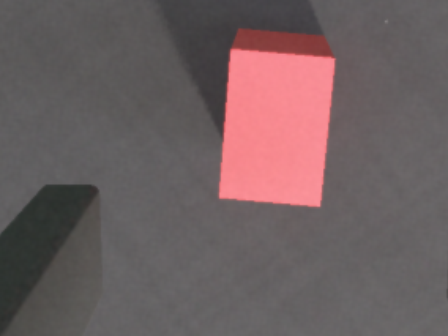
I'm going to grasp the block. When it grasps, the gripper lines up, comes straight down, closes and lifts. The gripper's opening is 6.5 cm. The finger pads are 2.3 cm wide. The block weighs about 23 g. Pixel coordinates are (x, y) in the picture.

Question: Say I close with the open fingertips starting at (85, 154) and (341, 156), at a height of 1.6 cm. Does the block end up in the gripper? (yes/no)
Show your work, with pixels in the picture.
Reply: Way in: clear.
The fingers overlap it by 1.6 cm from their tips.
Width at the pads: 2.4 cm
Once gripped, the pads press on it head-on.
Weight: about 23 g
Center of mass: (276, 110), 1.2 cm horizontally from the middle of where it's gripped
The pads can hold that.
Answer: yes
